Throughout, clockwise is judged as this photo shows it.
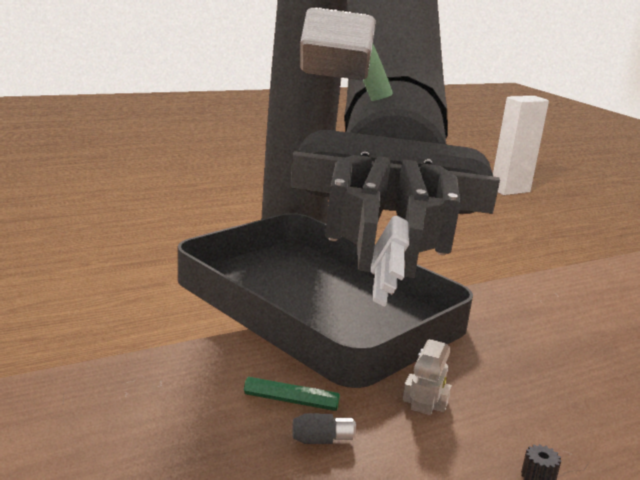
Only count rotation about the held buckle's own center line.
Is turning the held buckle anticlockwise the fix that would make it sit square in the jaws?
yes
